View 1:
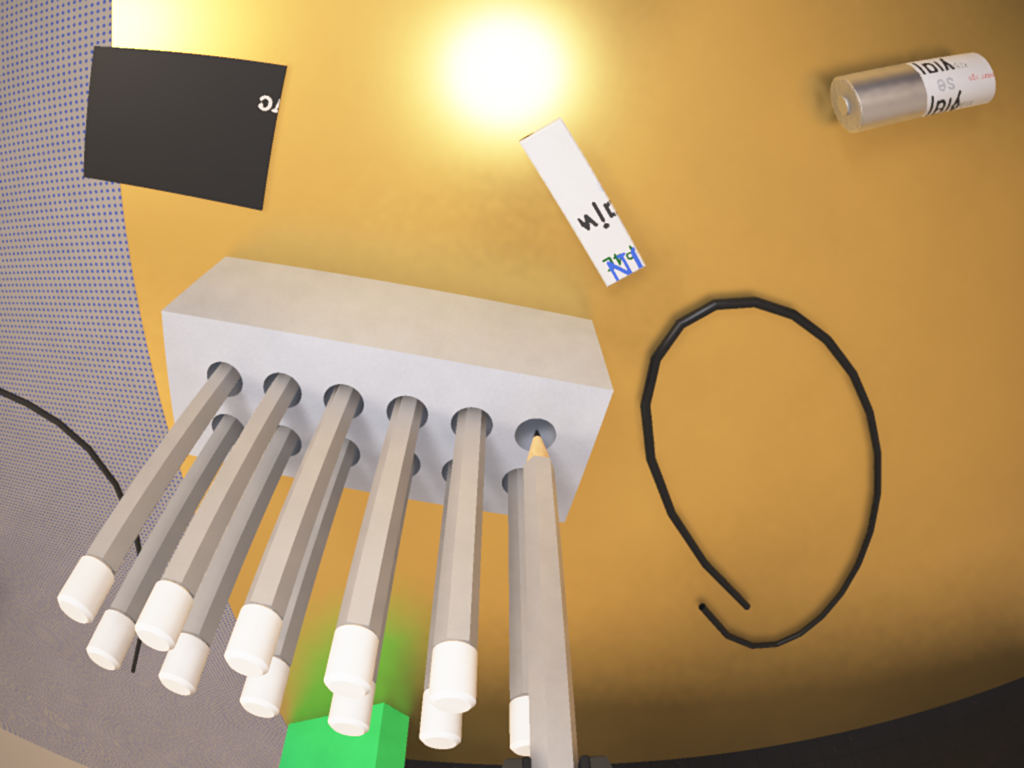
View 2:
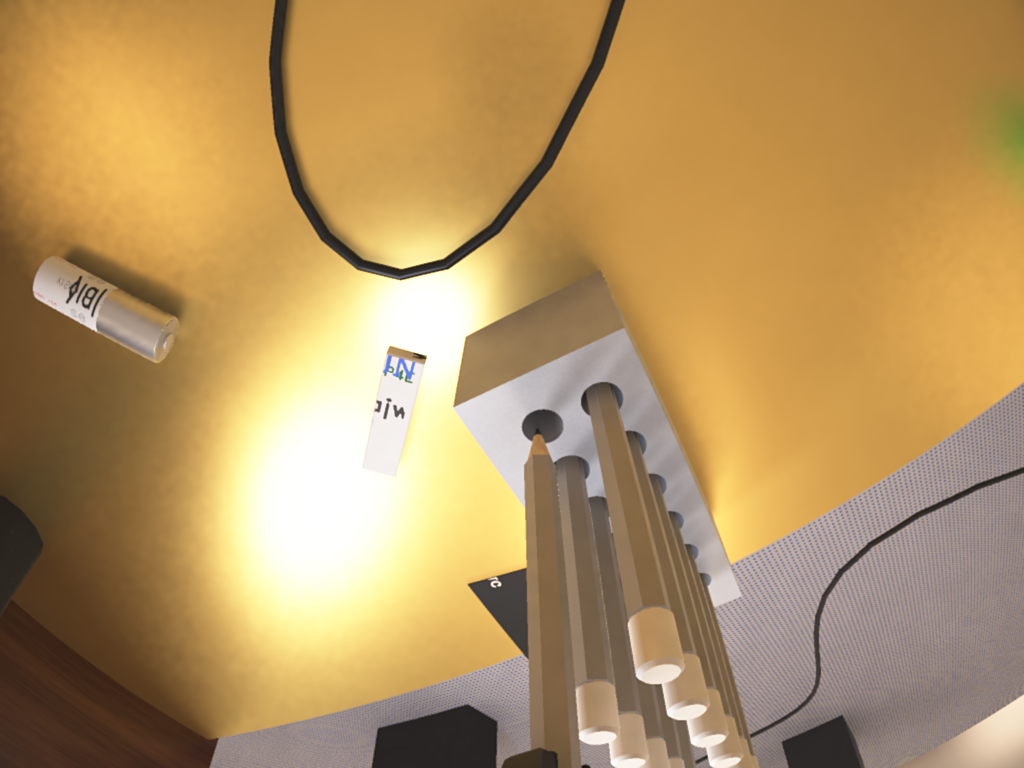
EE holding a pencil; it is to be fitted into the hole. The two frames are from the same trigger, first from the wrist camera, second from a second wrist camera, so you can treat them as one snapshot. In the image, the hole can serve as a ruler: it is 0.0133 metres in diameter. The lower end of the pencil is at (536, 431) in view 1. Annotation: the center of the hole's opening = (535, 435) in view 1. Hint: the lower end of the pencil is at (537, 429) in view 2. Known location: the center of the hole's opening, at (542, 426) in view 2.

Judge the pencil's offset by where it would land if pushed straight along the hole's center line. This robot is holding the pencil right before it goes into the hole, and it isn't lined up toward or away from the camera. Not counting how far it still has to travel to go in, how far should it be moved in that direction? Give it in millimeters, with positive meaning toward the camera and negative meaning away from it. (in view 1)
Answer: -1.8 mm

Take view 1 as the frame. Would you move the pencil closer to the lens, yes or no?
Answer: No

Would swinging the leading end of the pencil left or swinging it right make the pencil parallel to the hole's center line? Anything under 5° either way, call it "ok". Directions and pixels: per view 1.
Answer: ok
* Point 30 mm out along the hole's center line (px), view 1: (540, 499)
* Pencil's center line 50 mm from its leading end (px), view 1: (543, 548)
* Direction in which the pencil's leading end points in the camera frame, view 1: [0.00, -0.52, 0.86]
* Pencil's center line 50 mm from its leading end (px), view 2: (544, 546)
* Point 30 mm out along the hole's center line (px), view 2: (547, 489)
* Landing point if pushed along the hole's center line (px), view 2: (537, 429)
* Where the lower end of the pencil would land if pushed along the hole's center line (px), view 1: (536, 430)

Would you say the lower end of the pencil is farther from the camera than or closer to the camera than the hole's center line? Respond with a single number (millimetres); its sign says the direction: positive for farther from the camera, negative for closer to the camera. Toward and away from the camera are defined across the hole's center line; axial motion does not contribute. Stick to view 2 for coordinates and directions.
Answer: 0.8
